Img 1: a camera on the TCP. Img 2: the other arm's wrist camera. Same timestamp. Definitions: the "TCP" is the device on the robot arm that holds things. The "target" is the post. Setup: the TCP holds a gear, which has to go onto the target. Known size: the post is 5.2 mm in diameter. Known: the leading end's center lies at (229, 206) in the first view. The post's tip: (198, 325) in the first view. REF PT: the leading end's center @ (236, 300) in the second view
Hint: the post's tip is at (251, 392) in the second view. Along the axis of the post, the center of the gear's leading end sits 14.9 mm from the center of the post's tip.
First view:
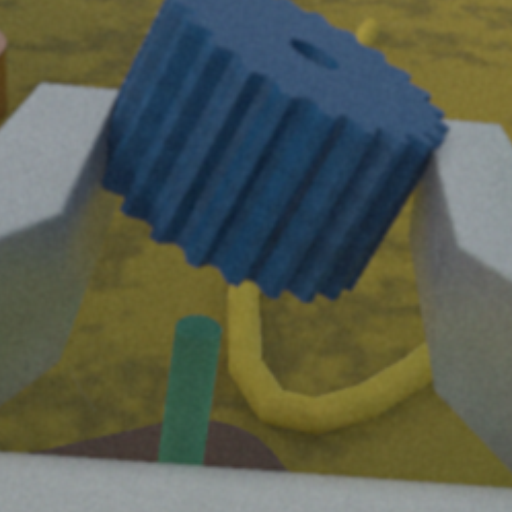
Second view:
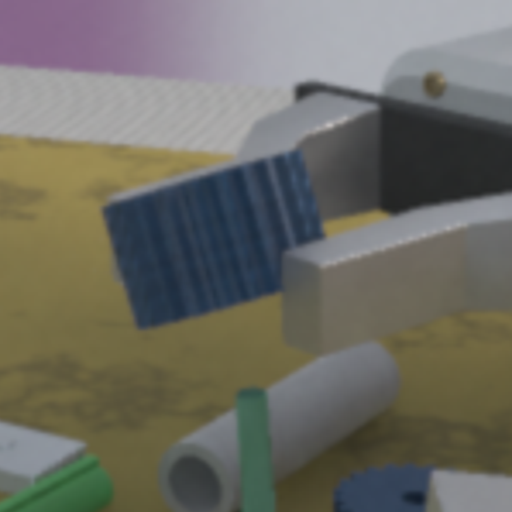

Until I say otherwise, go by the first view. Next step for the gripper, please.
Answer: Tilt the gear's rear end 19 deg left, pivoting on its leading end. Move the gear 1.5 mm left. Then guide it straight on.
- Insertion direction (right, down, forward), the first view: [-0.16, 0.92, 0.35]
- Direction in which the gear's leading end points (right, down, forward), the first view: [-0.48, 0.83, 0.30]
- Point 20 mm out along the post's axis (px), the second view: (243, 269)
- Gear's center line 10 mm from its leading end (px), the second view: (218, 237)
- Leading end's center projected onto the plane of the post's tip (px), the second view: (242, 390)
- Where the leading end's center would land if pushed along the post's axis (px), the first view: (212, 325)
